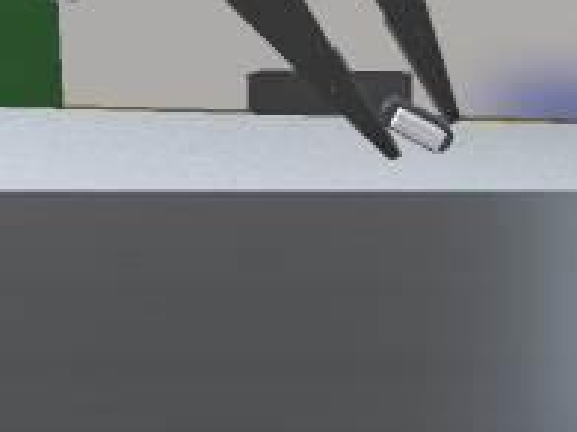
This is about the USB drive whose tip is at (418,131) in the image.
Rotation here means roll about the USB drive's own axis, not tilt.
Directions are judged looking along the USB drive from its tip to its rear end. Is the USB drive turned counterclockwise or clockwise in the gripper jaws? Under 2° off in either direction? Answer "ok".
Counterclockwise
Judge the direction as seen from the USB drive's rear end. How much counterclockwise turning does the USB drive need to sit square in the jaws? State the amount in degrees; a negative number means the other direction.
+30
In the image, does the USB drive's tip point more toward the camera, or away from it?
Toward
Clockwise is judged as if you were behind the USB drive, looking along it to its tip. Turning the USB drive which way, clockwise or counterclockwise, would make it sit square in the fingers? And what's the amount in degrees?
30° counterclockwise
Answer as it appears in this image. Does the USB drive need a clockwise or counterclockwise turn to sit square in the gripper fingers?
Clockwise
